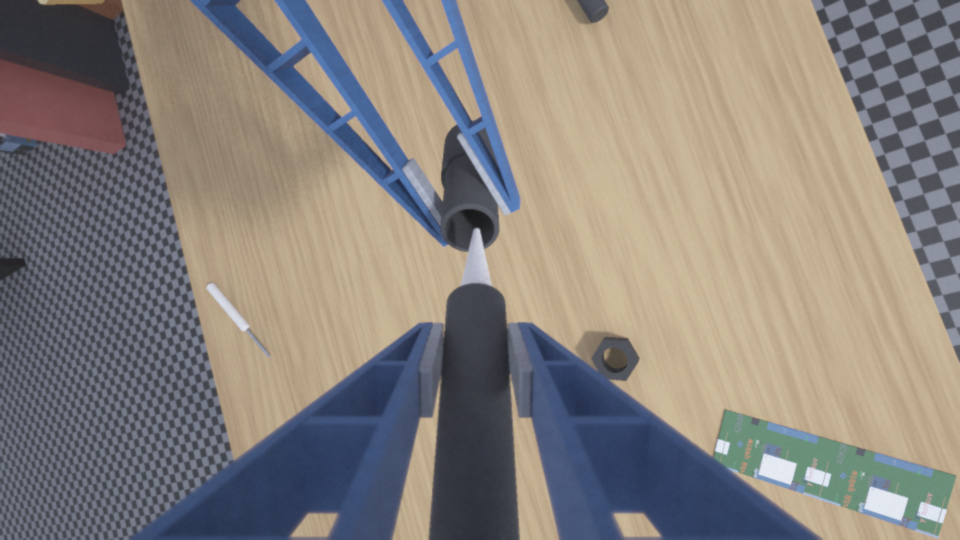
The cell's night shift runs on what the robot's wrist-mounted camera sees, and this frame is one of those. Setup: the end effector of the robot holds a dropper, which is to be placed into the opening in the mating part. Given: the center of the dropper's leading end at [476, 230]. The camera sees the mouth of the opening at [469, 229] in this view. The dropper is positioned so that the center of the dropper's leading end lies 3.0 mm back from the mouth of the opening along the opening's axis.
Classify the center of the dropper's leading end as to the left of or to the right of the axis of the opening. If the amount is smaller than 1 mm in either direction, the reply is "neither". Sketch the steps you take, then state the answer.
Tip at [476, 230], opening at [469, 229]
Gap along the axis ≈ 3.0 mm
Pushed straight in, it lands at [476, 224]
Its miss has a component of 6.7 px to the right
Scale that way ≈ 3.44 px/mm
Offset = 6.7 / 3.44 = 1.9 mm
So: right

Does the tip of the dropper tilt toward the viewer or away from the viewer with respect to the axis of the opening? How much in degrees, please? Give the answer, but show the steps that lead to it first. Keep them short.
If it were straight, the dropper would be seen about 36° from end-on
It's seen about 36° from end-on
Its rear end leans 36 - 36 = 0°
So: 0°

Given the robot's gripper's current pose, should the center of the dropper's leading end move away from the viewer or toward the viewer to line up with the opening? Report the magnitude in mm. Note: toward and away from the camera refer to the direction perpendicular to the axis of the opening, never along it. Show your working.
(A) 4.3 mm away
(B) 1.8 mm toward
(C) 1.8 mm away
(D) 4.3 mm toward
Tip at [476, 230], opening at [469, 229]
Gap along the axis ≈ 3.0 mm
Pushed straight in, it lands at [476, 224]
Its miss has a component of 5.1 px toward the viewer
Scale that way ≈ 2.82 px/mm
Offset = 5.1 / 2.82 = 1.8 mm
So: C
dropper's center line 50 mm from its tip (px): [475, 374]
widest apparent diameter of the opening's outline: 49 px
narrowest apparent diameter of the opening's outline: 40 px
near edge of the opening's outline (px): [469, 208]
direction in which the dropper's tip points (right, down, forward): [0.01, -0.65, 0.76]
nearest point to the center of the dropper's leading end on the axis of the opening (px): [469, 235]
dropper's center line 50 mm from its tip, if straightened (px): [477, 374]
